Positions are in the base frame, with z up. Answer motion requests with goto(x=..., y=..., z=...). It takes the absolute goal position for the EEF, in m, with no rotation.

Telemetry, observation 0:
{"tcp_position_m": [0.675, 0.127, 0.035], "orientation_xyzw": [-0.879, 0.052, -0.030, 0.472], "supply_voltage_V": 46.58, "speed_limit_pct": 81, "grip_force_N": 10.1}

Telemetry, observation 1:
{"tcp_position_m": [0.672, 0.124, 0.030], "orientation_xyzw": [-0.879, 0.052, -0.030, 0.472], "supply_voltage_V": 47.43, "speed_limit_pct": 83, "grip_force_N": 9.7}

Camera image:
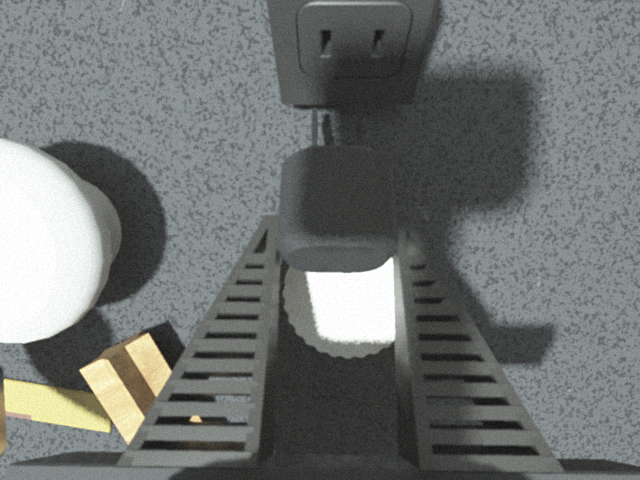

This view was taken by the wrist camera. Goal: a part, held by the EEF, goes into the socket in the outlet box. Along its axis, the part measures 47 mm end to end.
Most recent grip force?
9.7 N
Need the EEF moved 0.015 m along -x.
goto(x=0.657, y=0.124, z=0.030)
